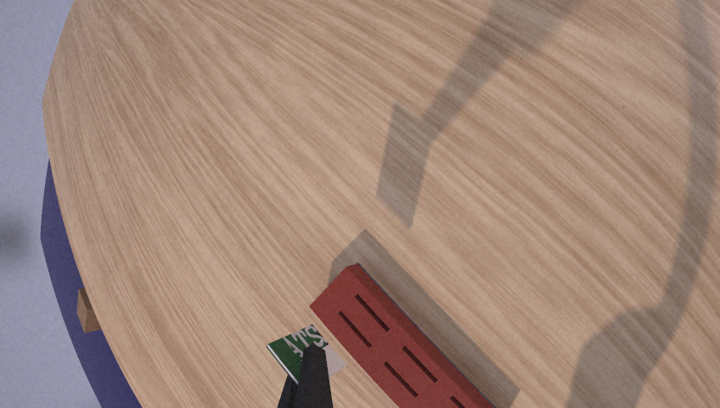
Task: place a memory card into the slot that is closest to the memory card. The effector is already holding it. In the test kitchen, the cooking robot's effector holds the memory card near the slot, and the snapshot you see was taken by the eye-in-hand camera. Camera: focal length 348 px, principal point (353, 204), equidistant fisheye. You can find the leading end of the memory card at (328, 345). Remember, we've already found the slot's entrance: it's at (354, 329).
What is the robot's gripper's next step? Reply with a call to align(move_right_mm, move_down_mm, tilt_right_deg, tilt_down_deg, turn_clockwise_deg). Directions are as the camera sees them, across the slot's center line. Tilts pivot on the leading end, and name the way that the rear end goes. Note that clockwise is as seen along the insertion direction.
align(0.1, -0.1, 0, 0, 0)
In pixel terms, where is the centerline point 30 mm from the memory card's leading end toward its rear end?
(289, 368)
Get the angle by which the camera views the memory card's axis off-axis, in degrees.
35°
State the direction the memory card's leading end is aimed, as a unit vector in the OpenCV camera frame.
[0.42, 0.05, 0.90]
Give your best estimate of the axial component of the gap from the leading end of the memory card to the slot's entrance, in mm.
28.0 mm
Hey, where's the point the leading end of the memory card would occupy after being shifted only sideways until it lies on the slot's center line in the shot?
(328, 345)
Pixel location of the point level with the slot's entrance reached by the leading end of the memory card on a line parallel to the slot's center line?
(354, 329)
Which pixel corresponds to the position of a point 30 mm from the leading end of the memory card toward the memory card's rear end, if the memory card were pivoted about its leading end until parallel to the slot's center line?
(289, 368)
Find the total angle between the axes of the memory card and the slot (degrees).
0°
